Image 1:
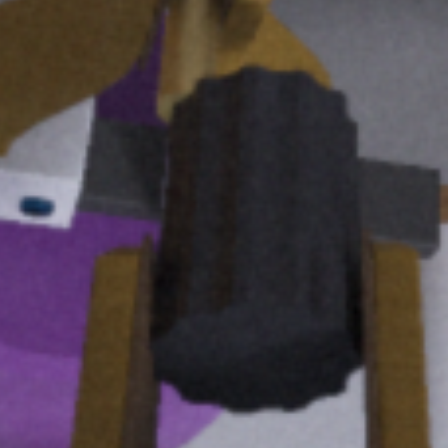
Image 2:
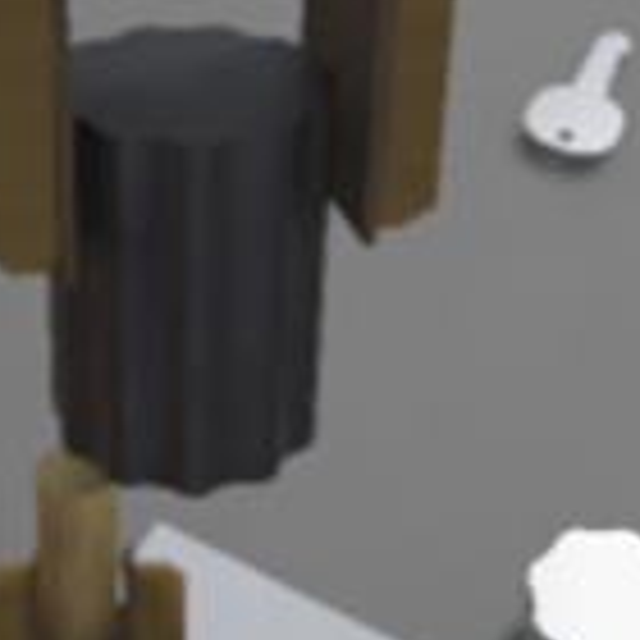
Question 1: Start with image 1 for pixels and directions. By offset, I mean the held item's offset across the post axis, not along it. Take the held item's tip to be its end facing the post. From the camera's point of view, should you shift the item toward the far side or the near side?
The far side

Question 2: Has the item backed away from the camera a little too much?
No

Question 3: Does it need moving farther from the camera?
Yes.

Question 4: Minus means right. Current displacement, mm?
-7.0 mm
